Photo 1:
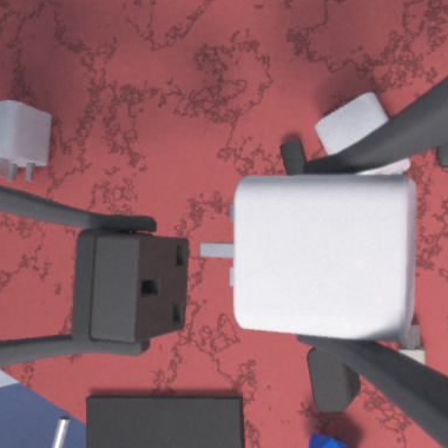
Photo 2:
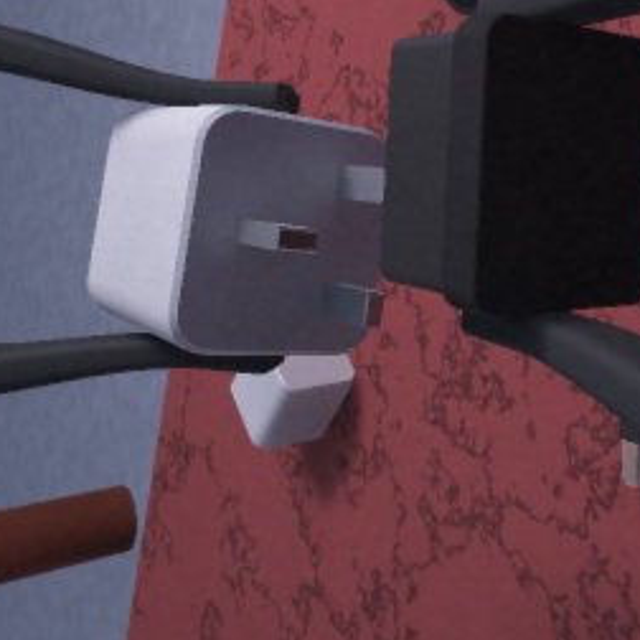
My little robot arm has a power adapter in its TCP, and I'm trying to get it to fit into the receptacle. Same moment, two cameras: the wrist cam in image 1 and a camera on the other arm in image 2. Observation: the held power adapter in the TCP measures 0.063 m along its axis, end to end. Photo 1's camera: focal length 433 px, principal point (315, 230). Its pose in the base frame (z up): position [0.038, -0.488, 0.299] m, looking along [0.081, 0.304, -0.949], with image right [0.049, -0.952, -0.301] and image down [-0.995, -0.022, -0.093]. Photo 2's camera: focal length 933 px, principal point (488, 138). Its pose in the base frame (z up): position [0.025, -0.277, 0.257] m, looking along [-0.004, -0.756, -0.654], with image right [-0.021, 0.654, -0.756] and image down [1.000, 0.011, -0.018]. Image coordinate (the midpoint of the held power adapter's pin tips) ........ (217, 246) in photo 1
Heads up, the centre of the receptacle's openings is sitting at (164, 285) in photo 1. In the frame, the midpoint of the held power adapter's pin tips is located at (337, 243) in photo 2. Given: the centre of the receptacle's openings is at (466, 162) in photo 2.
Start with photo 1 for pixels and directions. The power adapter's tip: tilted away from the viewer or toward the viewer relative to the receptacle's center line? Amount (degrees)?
0°
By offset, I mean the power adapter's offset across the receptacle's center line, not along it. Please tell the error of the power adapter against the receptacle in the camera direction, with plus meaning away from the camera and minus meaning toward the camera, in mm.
-8.3 mm
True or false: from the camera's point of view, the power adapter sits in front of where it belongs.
True
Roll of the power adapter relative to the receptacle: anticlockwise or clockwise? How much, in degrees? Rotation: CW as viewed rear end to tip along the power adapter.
Anticlockwise, 6°
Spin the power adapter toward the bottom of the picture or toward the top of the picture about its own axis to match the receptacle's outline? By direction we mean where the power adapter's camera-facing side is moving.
Up
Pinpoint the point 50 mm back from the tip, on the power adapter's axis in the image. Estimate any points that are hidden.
(368, 252)
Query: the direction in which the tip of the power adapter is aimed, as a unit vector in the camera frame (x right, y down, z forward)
[-0.96, -0.02, 0.28]
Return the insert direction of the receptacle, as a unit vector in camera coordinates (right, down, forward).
[-0.96, -0.02, 0.28]
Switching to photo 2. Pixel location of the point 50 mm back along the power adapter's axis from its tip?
(216, 221)
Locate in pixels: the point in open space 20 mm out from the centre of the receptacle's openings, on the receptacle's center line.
(394, 159)
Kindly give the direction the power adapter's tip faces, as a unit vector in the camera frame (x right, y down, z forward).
[0.64, 0.01, -0.77]
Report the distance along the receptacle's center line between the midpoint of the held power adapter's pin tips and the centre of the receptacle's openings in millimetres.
24.9 mm
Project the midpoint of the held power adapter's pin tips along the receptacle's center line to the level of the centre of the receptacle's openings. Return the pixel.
(421, 260)
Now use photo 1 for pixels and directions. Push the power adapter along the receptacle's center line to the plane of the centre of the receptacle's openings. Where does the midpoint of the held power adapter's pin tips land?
(153, 244)
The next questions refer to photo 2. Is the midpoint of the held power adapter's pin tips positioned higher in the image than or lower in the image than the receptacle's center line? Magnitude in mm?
Lower, 15.5 mm
